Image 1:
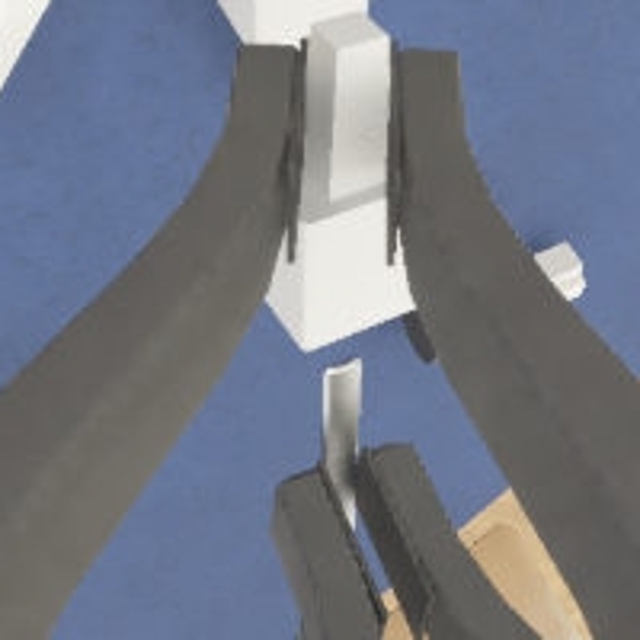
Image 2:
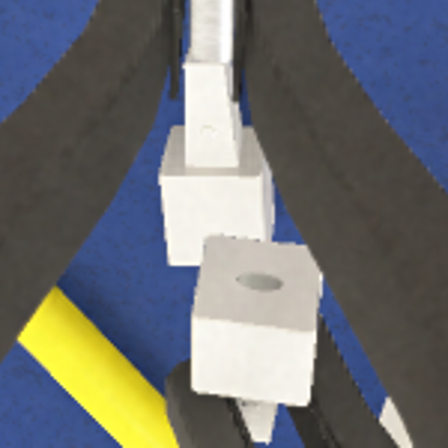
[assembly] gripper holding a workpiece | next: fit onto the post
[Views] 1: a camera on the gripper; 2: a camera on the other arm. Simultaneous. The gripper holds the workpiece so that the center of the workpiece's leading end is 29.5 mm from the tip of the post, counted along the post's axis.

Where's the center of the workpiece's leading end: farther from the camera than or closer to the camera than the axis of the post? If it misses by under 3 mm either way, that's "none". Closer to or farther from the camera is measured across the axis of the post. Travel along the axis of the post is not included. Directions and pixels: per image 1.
closer
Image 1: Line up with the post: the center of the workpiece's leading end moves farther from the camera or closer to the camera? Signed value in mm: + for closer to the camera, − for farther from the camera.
-18
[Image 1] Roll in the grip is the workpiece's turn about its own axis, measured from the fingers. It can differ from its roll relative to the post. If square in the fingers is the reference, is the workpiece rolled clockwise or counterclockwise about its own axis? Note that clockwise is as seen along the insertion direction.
counterclockwise
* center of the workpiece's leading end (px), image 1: [340, 294]
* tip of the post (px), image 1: [342, 362]
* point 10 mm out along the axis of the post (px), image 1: [344, 311]
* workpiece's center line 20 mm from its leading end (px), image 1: [344, 168]
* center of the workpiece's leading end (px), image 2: [259, 281]
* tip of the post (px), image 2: [211, 58]
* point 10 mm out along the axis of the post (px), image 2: [210, 103]
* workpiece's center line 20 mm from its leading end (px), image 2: [255, 355]
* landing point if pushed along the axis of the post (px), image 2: [267, 154]
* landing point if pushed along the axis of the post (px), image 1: [334, 460]
